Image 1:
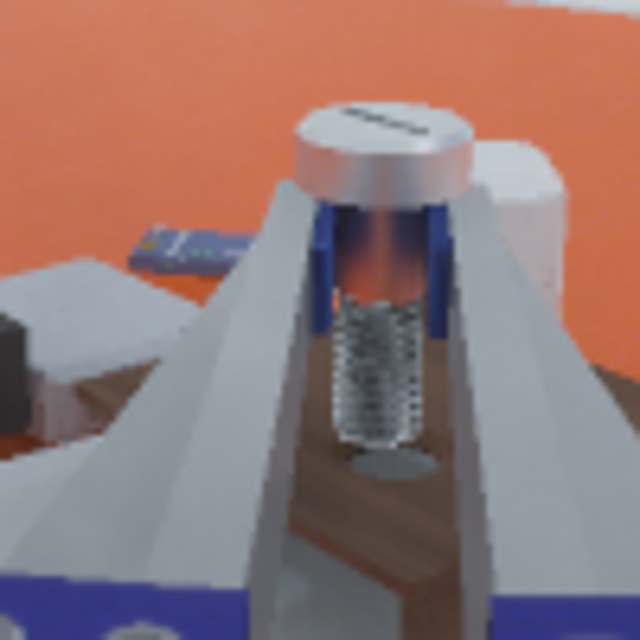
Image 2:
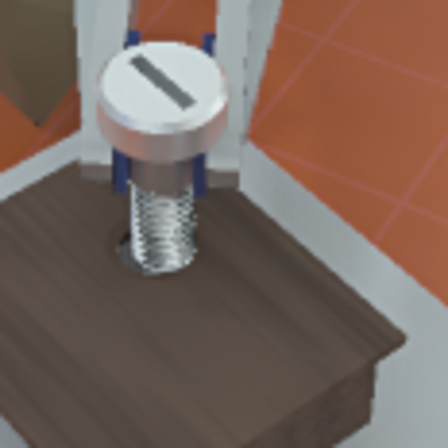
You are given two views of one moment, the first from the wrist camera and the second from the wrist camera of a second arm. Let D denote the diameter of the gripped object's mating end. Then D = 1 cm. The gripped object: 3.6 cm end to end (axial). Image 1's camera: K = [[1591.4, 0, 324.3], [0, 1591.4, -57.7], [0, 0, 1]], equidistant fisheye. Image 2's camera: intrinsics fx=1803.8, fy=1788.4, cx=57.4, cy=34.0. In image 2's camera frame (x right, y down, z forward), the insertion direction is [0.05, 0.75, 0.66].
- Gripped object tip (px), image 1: [376, 430]
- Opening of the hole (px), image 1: [394, 451]
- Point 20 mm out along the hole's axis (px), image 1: [400, 286]
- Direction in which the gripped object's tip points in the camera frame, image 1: [-0.01, 0.99, 0.13]
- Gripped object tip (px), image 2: [163, 249]
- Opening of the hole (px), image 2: [151, 244]
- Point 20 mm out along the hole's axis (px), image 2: [149, 155]
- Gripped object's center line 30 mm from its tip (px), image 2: [162, 112]
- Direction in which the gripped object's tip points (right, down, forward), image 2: [0.04, 0.74, 0.67]
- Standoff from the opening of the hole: 1 mm
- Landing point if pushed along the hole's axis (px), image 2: [163, 256]
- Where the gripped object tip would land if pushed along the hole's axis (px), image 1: [376, 442]
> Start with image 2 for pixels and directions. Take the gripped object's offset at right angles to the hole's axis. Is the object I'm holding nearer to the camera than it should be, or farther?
It's nearer than it should be.
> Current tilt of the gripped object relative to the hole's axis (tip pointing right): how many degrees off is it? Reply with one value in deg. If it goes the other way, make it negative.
0
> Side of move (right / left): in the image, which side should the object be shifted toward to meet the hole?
Left
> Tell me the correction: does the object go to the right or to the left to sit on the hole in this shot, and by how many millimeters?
To the left, 2 millimeters
